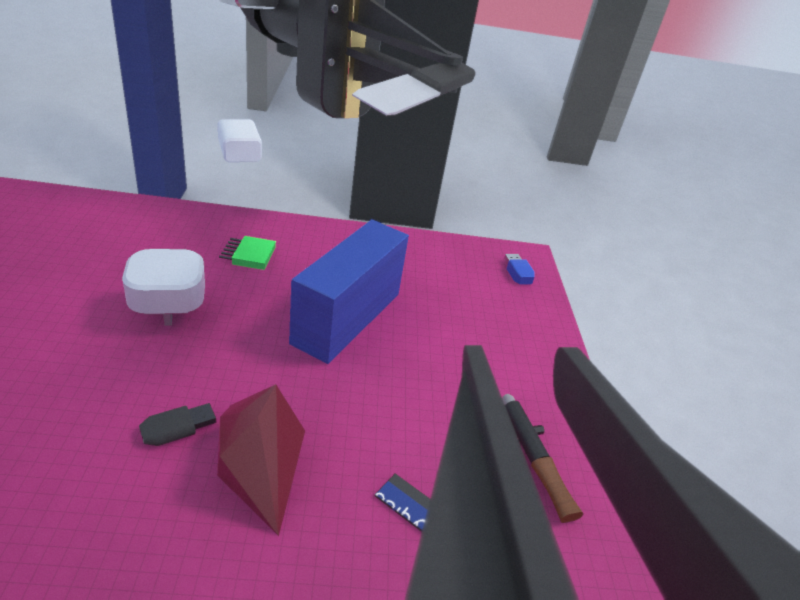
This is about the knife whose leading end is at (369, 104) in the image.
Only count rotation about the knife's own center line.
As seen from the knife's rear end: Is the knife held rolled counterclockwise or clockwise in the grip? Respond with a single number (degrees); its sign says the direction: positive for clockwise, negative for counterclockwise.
-15
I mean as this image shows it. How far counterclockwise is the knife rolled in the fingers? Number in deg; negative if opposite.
-15
